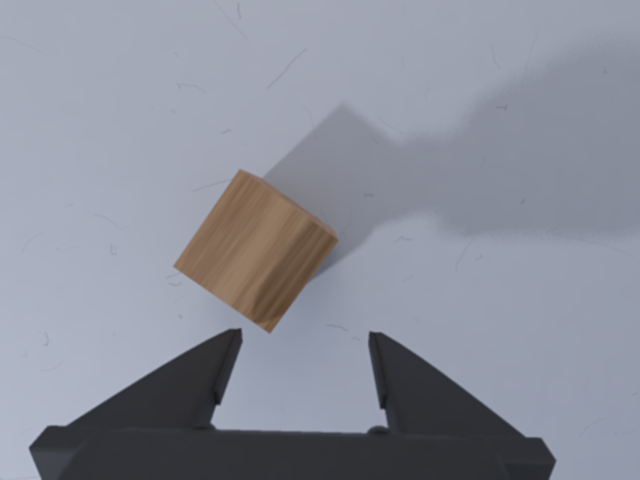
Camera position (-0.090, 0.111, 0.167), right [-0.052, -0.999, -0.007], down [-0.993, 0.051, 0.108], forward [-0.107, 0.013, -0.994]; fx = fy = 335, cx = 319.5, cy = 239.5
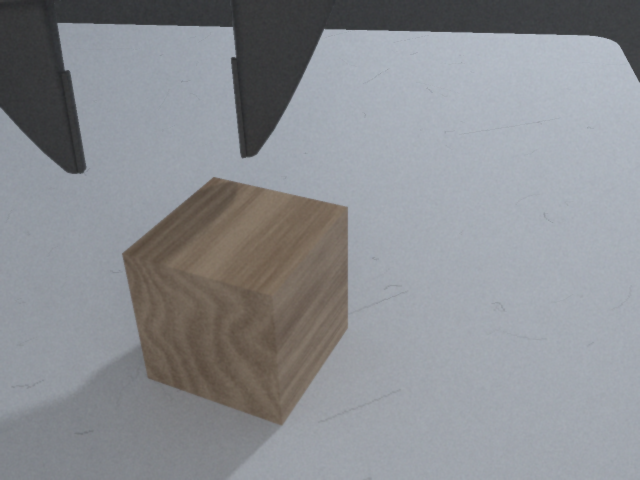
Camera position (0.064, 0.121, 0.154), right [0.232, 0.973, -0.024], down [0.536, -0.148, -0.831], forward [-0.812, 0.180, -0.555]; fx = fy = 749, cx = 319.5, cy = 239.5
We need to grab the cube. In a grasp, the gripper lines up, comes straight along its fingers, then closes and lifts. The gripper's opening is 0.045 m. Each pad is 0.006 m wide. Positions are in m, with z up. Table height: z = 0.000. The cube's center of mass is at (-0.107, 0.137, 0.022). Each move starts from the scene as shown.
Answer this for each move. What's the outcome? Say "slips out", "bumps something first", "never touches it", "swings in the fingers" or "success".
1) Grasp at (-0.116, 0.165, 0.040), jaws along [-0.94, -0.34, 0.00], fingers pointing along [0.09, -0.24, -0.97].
slips out
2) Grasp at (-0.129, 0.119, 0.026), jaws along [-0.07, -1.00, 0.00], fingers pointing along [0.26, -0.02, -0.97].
bumps something first
